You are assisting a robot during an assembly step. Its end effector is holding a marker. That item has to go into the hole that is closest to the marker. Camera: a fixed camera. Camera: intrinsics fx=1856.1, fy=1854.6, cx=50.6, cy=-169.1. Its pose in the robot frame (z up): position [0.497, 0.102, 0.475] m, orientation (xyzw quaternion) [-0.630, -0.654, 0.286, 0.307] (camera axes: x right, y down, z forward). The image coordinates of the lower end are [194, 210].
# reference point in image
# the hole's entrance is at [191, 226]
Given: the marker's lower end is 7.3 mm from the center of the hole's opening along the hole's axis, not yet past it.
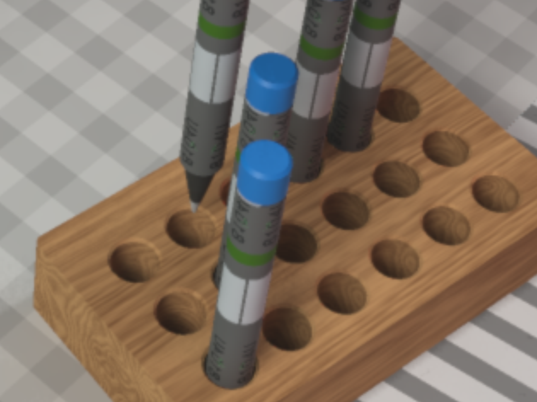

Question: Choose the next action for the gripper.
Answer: It's lined up and straight, so push it straight in.
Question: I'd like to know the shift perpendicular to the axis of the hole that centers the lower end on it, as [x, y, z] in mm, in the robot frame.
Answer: [0.1, -0.1, 0.0]
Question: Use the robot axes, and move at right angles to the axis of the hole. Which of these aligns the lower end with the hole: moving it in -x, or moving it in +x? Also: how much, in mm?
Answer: 0 mm
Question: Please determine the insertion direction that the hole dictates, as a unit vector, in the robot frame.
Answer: [0.00, 0.00, -1.00]
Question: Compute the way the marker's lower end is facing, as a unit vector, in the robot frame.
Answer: [0.00, 0.00, -1.00]
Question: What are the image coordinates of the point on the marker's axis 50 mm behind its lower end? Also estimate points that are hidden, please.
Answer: [210, 97]
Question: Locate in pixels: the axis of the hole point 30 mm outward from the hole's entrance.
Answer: [200, 161]
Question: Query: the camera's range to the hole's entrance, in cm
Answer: 56.4 cm
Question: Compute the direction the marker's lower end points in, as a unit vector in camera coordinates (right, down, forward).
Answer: [-0.04, 0.76, 0.65]
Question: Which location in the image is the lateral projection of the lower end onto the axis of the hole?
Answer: [193, 211]
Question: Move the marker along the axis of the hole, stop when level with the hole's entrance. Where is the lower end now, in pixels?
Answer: [191, 226]
